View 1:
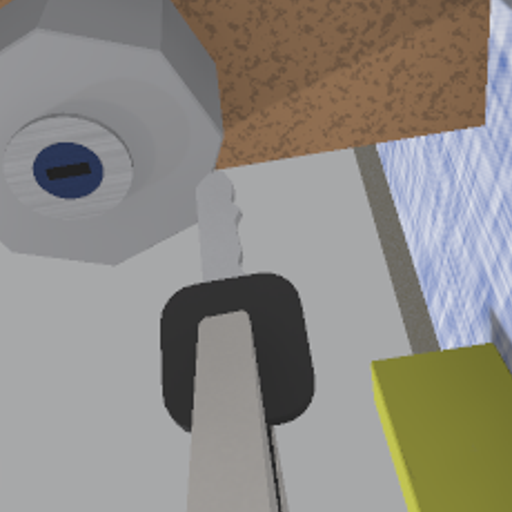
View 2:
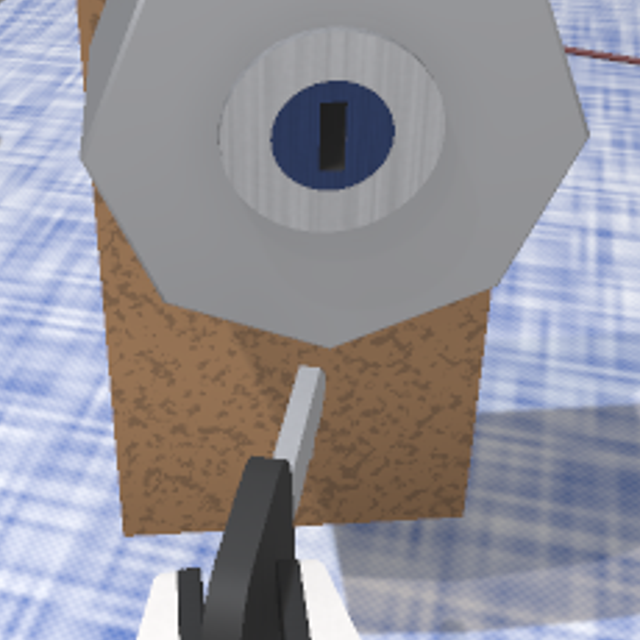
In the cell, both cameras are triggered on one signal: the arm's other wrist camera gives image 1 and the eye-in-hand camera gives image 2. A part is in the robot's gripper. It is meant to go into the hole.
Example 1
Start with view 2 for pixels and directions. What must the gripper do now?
Tilt the part's rear end 16° right and 5° away from the camera, pivoting on its leading end. Roll it 3° clockwise, as seen from its rear end. Move the part 8.8 mm right and 29.4 mm toward the camera. Then slide it straight in.
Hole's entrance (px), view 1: (68, 171)
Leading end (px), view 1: (216, 175)
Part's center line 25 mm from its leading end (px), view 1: (228, 289)
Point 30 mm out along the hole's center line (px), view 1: (45, 274)
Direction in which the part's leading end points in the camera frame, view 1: [-0.09, -0.74, 0.67]
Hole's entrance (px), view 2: (332, 137)
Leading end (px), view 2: (314, 379)
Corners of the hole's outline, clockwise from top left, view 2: (320, 102), (347, 101), (344, 170), (318, 171)
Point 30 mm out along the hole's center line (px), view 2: (377, 287)
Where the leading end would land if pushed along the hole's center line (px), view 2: (308, 344)
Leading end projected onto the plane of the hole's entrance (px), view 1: (214, 155)
